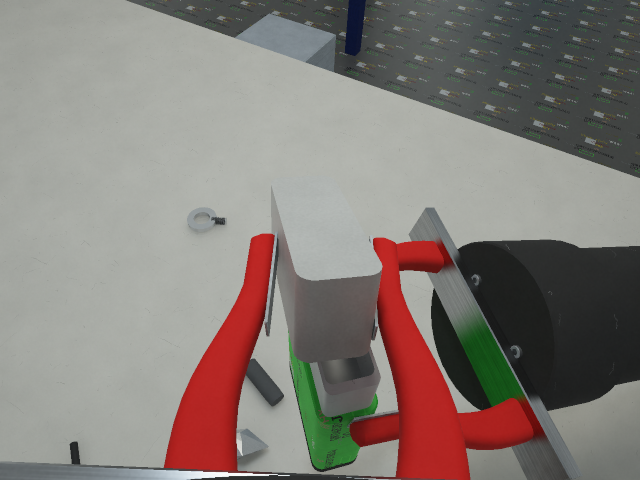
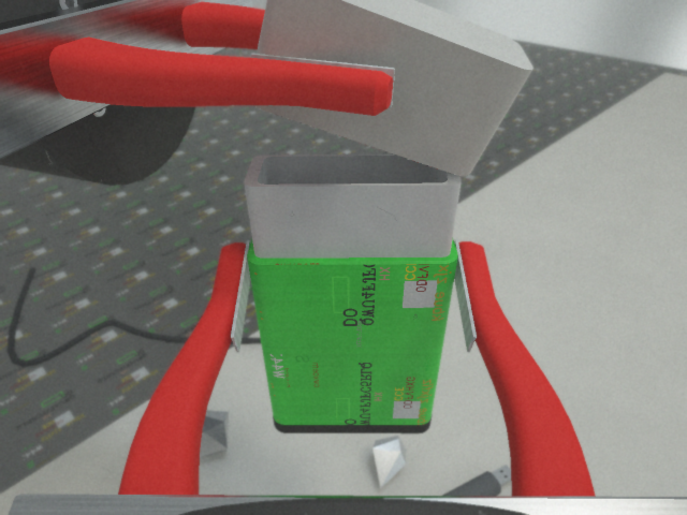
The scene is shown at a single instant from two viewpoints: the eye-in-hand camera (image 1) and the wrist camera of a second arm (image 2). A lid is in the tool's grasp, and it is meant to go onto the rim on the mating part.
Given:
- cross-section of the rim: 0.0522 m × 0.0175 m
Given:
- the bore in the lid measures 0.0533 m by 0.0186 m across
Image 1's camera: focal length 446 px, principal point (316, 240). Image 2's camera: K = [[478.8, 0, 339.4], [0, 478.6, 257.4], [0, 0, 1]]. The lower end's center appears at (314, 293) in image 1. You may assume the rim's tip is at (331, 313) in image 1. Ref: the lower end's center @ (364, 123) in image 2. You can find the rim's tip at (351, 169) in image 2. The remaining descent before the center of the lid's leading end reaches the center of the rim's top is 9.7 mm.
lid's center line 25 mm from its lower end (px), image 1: (318, 224)
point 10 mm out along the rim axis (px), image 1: (333, 297)
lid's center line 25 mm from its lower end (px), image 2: (403, 20)
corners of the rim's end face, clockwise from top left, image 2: (253, 155), (450, 153), (463, 185), (242, 186)
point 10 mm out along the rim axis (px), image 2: (351, 130)
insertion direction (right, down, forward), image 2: [0.01, 0.80, 0.60]
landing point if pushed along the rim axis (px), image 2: (363, 159)
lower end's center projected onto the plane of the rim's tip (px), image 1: (313, 308)

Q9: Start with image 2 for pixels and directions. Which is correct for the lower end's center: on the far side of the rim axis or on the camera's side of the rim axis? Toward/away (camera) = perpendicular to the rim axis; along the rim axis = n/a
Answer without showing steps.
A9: far side

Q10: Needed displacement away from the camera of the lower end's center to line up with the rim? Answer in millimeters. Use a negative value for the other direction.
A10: -5.3

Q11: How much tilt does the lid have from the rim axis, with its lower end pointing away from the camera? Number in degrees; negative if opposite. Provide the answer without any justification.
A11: 5.8

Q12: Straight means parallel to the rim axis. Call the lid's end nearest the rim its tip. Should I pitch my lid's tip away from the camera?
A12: No.

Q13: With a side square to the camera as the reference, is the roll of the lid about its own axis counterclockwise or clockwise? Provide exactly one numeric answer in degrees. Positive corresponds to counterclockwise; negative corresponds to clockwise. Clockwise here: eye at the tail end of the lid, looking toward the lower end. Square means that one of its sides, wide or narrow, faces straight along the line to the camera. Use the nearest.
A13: 7.1

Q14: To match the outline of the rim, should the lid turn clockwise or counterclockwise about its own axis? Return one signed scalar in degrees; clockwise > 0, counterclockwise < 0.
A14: -3.3

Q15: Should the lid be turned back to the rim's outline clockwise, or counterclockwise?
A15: counterclockwise

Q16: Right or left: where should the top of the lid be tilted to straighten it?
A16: left

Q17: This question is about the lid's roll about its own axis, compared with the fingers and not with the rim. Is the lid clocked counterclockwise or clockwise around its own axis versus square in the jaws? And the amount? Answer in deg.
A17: counterclockwise, 13.2°
